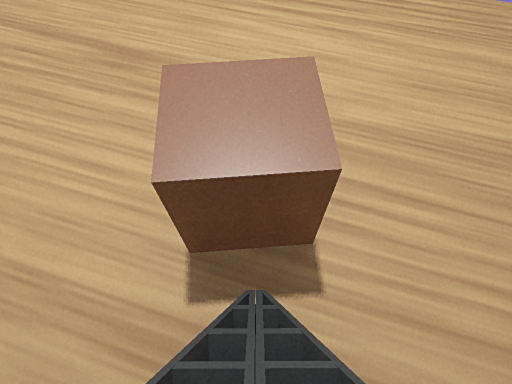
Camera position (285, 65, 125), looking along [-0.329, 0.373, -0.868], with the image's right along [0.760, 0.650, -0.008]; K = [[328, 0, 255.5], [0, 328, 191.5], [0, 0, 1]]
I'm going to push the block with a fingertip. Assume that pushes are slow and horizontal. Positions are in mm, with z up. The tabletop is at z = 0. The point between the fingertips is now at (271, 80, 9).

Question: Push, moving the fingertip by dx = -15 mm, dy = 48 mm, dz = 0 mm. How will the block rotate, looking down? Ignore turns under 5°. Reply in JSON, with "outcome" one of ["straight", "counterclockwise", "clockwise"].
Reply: {"outcome": "counterclockwise"}
